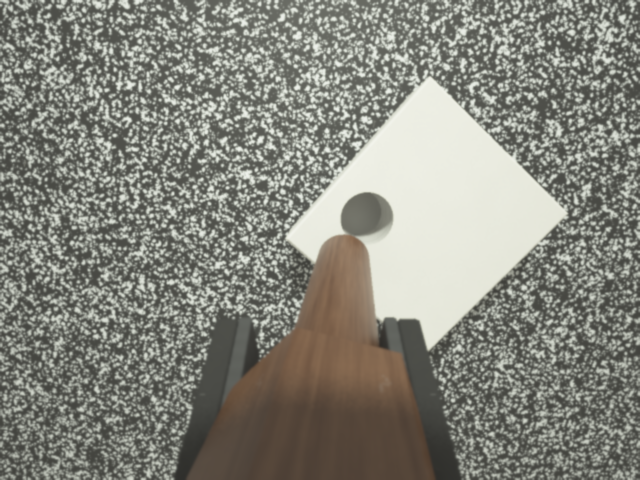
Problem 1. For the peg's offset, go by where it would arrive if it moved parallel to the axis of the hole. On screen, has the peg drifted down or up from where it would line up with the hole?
Down
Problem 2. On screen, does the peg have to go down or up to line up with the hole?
Up
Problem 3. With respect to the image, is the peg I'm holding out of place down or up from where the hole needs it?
down
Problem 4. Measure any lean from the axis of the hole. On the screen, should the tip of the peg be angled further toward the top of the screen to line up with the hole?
No
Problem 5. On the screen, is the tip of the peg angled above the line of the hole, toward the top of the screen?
Yes
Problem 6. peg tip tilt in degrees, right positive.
6.1
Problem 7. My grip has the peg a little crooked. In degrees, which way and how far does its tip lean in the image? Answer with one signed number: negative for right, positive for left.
-6.1°
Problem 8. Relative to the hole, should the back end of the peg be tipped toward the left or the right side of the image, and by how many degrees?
Toward the right side, 6.1 degrees
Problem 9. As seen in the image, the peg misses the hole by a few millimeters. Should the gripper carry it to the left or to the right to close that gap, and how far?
To the right, 9 mm
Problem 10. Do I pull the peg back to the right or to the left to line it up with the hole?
right
